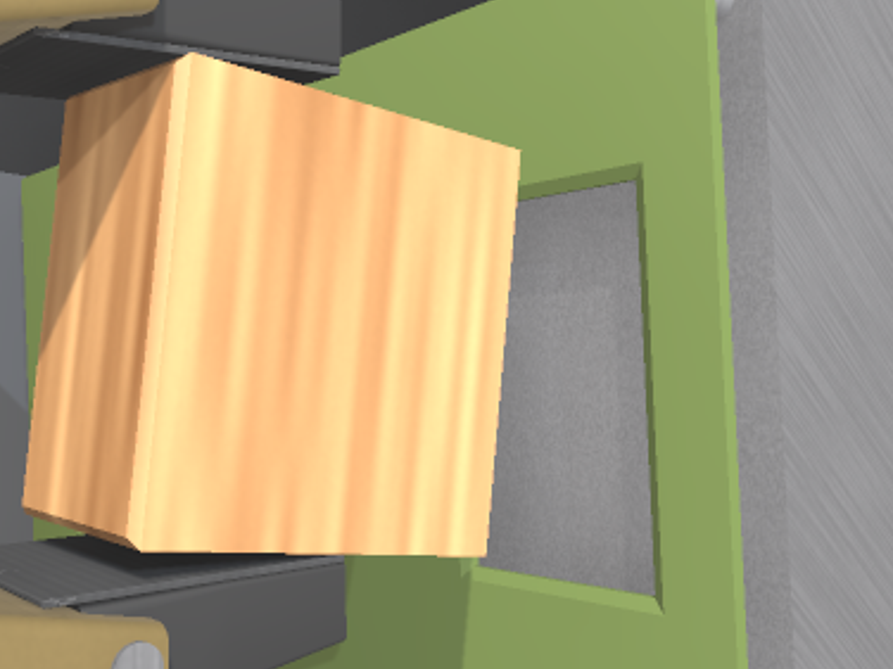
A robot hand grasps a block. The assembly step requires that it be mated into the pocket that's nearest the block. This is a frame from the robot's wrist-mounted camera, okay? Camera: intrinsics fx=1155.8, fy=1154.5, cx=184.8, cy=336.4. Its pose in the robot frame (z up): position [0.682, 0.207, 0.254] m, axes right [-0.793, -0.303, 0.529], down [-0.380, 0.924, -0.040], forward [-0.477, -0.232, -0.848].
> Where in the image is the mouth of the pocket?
[543, 388]
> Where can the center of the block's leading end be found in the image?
[432, 350]
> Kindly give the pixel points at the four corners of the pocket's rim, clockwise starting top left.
[453, 210], [630, 178], [650, 598], [469, 567]
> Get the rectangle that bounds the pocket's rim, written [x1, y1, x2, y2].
[453, 178, 650, 598]
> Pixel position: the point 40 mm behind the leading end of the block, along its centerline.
[112, 302]
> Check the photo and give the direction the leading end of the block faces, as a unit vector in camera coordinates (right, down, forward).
[0.83, 0.11, 0.54]
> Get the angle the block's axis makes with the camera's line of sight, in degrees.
45°
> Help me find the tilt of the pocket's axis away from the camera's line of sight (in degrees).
41°
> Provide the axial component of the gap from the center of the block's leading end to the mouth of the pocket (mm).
21.4 mm
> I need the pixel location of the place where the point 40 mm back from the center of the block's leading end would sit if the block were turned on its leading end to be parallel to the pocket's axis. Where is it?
[105, 361]
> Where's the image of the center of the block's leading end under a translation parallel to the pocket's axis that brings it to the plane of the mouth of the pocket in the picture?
[565, 345]
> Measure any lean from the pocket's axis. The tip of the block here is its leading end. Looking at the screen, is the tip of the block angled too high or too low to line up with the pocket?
Too low
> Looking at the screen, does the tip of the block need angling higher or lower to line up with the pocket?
Higher
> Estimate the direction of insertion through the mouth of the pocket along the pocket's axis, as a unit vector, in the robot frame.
[-0.92, -0.40, 0.00]
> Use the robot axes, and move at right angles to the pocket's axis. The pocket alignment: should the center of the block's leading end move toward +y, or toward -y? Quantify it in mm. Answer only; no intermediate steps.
+y, 4.6 mm
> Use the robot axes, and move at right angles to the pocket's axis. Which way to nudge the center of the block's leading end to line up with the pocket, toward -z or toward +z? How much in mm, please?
-z, 3.6 mm
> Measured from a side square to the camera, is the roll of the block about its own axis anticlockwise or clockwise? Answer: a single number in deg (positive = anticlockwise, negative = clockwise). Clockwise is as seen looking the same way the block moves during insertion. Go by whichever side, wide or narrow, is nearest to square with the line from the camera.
5
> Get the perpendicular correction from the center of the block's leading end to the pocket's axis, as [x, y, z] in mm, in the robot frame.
[-2.0, 4.6, -3.6]
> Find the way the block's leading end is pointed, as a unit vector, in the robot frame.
[-0.96, -0.27, -0.03]
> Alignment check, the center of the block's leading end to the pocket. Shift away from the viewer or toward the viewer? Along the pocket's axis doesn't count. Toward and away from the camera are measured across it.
away
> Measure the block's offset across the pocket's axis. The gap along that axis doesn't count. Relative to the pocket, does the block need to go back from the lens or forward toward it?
Back from the lens, 3.7 mm.
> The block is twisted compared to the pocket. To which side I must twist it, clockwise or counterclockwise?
Counterclockwise
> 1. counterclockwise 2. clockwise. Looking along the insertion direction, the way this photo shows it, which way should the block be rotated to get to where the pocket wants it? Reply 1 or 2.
1
